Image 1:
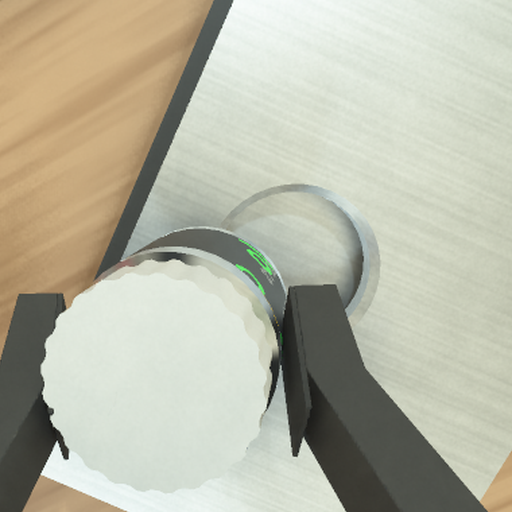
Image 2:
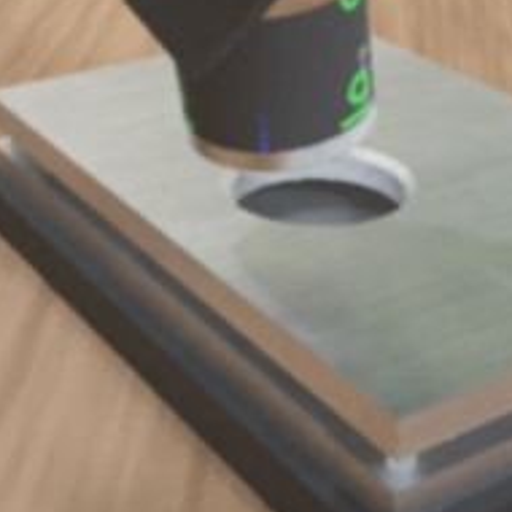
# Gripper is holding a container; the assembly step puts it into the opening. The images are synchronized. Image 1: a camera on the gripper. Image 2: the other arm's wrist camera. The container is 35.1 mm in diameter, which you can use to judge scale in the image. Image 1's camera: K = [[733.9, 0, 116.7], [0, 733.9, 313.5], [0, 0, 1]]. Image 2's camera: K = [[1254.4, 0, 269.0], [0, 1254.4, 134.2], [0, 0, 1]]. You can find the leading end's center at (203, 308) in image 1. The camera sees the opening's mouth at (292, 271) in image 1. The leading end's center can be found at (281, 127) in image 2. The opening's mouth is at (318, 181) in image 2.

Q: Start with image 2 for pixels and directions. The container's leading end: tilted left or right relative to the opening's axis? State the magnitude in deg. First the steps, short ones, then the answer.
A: Leading end at (281, 127)
20 mm back along its center line: (269, 32)
If it were straight, that would be at (281, 24)
The difference has a component of 11.9 px left
At about 5.63 px/mm, that's 11.9 / 5.63 = 2.1 mm
Its back end leans asin(2.1 / 20) = 6° that way, so its leading end points right
So: Right, 6 degrees
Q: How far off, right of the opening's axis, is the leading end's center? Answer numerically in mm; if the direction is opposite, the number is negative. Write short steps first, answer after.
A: Leading end at (281, 127), opening at (318, 181)
Gap along the axis ≈ 20.5 mm
Pushed straight in, it lands at (280, 226)
Its miss has a component of 36.8 px left
Scale that way ≈ 5.03 px/mm
Offset = 36.8 / 5.03 = 7.3 mm
So: -7.3
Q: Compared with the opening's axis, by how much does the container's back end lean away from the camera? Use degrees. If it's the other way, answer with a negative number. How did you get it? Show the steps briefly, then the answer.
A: If it were straight, the container would be seen about 67° from end-on
It's seen about 58° from end-on
Its back end leans 67 - 58 = 9° toward the camera, so its leading end points away from the camera
So: -9
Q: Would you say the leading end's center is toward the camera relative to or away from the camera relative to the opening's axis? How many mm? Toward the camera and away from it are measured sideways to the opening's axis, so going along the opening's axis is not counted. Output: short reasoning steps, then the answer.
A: Image 2: leading end at (281, 127), opening at (318, 181)
Image 1: leading end at (203, 308), opening at (292, 271)
Let g be the gap along the axis, d the offset away from image 2's camera, and s the offset to the right in image 2
s ≈ -7.3 mm
In image 2 it looks 9.8 mm out along the axis: 0.91 g + 0.43 d + 0.01 s = 9.8
In image 1 it looks -18.6 mm across the axis (right is positive): 0.98 d - 0.2 s = -18.6
Solving: g = 20.5 mm, d = -20.5 mm
So: Toward, 20.5 mm
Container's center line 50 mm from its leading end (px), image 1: (151, 383)
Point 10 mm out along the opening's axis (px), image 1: (299, 279)
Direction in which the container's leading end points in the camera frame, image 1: [0.26, -0.22, 0.94]
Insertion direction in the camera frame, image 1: [0.07, -0.23, 0.97]
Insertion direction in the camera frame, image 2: [0.00, 0.92, 0.39]
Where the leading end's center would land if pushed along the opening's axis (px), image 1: (199, 289)
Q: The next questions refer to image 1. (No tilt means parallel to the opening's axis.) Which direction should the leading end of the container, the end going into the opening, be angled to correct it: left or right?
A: left
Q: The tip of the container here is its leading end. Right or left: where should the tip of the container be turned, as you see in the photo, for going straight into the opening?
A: left
